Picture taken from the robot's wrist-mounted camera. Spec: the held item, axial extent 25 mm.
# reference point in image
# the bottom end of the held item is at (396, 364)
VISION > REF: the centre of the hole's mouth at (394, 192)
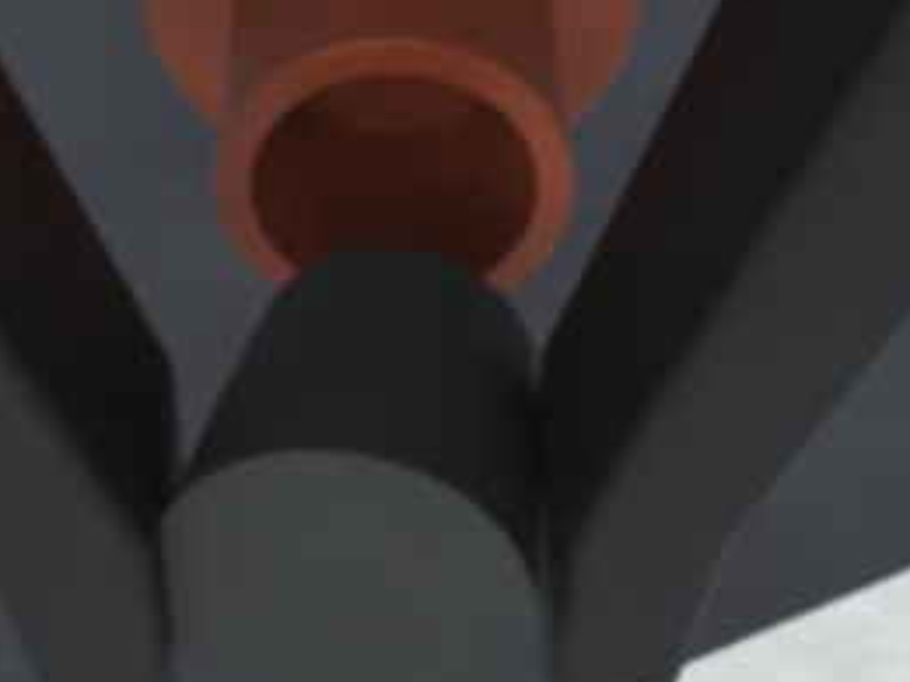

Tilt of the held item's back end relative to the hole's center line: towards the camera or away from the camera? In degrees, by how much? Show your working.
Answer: If it were straight, the held item would be seen about 44° from end-on
It's seen about 39° from end-on
Its back end leans 44 - 39 = 5° towards the camera, so its leading end points away from the camera
=> towards, 5°
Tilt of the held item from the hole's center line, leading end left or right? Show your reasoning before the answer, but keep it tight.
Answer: Leading end at (396, 364)
20 mm back along its center line: (352, 549)
If it were straight, that would be at (398, 571)
The difference has a component of 45.1 px left
At about 15.09 px/mm, that's 45.1 / 15.09 = 3.0 mm
Its back end leans asin(3.0 / 20) = 9° that way, so its leading end points right
=> right
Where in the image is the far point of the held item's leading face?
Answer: (395, 469)
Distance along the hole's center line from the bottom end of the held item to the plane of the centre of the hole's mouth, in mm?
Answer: 20.9 mm
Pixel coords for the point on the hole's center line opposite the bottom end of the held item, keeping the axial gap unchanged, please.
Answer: (395, 366)
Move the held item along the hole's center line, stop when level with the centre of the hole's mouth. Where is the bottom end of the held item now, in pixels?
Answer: (395, 191)
